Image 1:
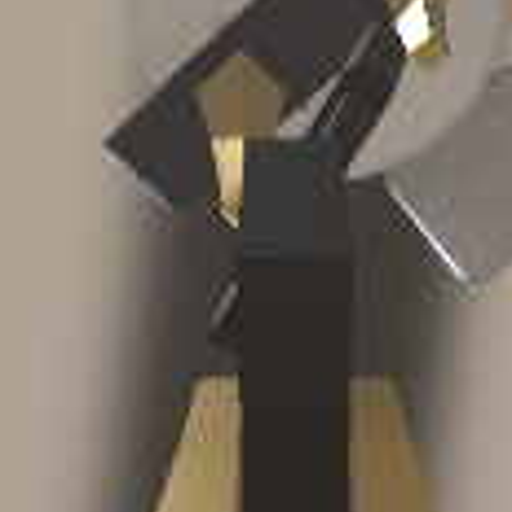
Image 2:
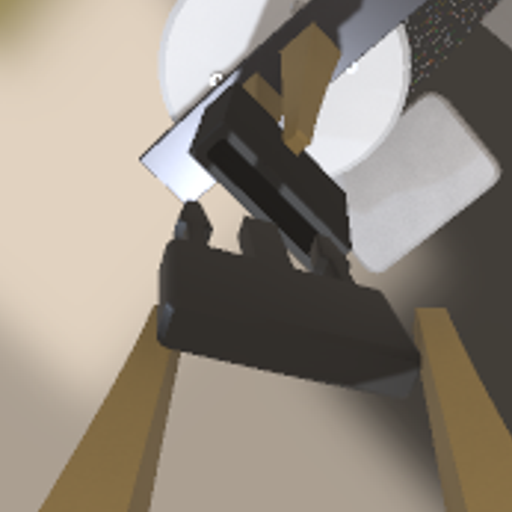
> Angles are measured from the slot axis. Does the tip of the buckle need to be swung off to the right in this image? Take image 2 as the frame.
Yes.
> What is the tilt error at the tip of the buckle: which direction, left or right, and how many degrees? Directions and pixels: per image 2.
Left, 8°
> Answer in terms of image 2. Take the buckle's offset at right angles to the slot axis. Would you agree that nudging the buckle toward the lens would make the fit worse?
No
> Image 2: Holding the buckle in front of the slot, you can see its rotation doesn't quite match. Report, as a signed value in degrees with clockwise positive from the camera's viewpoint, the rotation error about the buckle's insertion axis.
-29 degrees
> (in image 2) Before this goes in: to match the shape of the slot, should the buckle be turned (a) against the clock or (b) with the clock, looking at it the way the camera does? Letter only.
b
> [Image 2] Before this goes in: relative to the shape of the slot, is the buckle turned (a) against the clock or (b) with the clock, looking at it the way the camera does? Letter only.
a
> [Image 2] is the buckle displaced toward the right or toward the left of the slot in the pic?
toward the left
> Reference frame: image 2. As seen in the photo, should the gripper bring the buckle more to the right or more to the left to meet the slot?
It should bring it more to the right.
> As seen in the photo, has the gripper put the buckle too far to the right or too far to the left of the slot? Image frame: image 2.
It has put it too far to the left.
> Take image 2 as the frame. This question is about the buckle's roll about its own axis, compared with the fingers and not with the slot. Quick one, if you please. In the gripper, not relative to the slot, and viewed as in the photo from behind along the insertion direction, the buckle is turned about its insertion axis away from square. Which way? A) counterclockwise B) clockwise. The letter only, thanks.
B
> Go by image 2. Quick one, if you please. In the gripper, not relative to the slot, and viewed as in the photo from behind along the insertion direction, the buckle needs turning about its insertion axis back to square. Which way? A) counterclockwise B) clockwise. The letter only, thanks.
A
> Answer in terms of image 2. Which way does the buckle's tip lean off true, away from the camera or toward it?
Away
